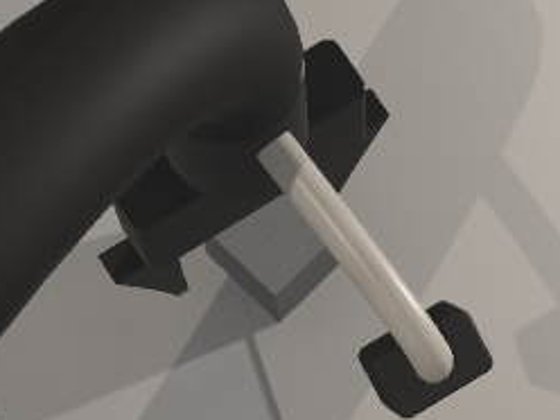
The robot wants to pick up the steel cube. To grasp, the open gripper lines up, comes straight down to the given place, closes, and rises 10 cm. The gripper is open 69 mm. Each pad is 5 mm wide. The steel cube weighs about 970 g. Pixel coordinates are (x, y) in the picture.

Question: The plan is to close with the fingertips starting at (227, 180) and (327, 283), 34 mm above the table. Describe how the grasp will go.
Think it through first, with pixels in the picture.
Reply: Way in: clear.
The fingers overlap it by 16 mm from their tips.
Width at the pads: 49 mm
Once gripped, the pads press on it head-on.
Weight: about 970 g
Center of mass: (277, 237), 1 mm horizontally from the middle of where it's gripped
The pads can hold that.
Answer: It's held firmly, and lifts cleanly.
